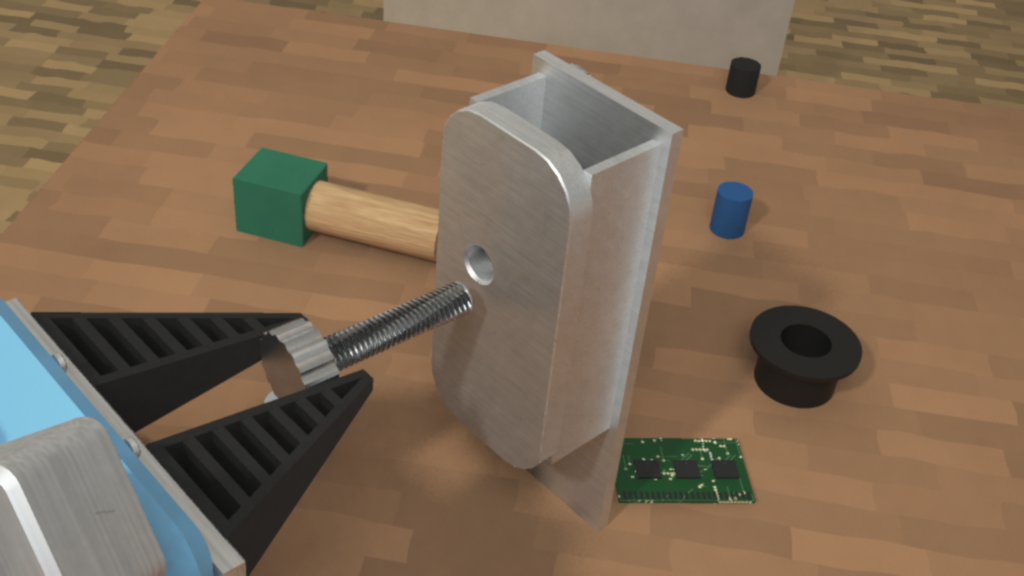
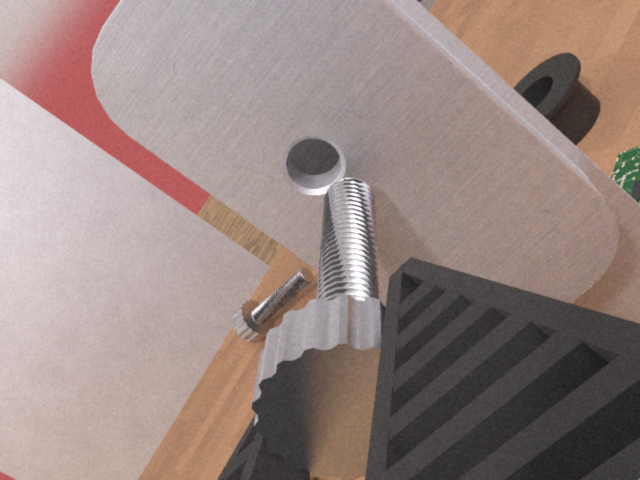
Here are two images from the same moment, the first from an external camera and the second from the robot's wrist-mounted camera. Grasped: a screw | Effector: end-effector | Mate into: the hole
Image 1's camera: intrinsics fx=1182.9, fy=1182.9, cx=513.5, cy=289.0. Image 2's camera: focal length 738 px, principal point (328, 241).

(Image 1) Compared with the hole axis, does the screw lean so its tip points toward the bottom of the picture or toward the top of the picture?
down
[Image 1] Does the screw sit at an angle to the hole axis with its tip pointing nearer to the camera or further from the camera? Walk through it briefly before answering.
If it were straight, the screw would be seen about 58° from end-on
It's seen about 60° from end-on
Its rear end leans 60 - 58 = 2° further from the camera, so its tip points nearer to the camera
So: nearer
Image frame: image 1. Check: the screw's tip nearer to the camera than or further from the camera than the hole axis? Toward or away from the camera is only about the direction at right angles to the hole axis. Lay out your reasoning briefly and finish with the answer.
Image 1: tip at (462, 297), hole at (478, 264)
Image 2: tip at (349, 199), hole at (313, 166)
Let g be the gap along the axis, d the offset away from image 1's camera, and s the offset downward in image 1
s ≈ 6.5 mm
In image 1 it looks 8.0 mm out along the axis: 0.84 g + 0.55 d - 0.01 s = 8.0
In image 2 it looks 6.0 mm out along the axis: 0.4 g + 0.9 d - 0.15 s = 6.0
Solving: g = 6.4 mm, d = 4.9 mm
So: further
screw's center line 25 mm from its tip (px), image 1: (388, 329)
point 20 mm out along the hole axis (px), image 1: (422, 290)
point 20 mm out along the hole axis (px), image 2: (311, 212)
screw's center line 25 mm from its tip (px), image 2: (348, 272)
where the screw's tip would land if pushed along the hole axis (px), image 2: (348, 185)
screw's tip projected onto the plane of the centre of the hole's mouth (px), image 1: (479, 289)
